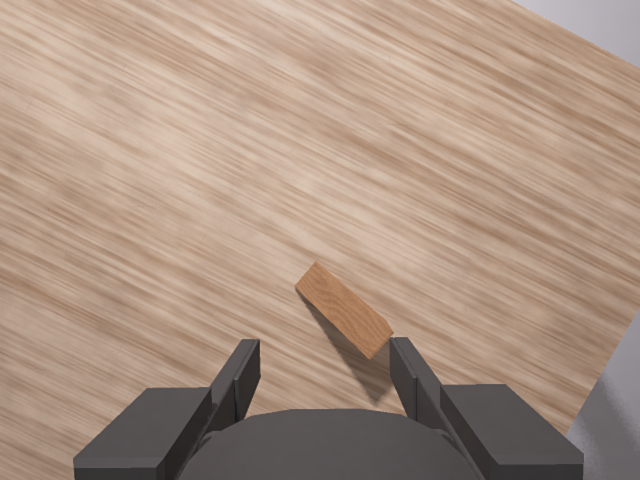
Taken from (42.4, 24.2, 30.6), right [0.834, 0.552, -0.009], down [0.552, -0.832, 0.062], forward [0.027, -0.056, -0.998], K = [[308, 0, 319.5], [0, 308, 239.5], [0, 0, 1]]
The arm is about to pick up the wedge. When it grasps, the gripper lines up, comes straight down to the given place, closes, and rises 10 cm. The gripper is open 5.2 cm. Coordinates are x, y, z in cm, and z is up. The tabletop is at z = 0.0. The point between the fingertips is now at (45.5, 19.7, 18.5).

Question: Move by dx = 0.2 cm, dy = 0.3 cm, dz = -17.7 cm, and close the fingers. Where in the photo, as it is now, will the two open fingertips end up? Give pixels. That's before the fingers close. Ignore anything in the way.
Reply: (300, 275) and (353, 275)

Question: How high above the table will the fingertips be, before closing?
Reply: 0.8 cm

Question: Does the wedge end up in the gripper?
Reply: No

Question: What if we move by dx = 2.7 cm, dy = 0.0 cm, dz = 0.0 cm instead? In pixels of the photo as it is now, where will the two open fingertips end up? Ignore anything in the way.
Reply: (316, 394) and (445, 392)

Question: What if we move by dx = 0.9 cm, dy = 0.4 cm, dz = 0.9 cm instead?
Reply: (282, 373) and (422, 371)
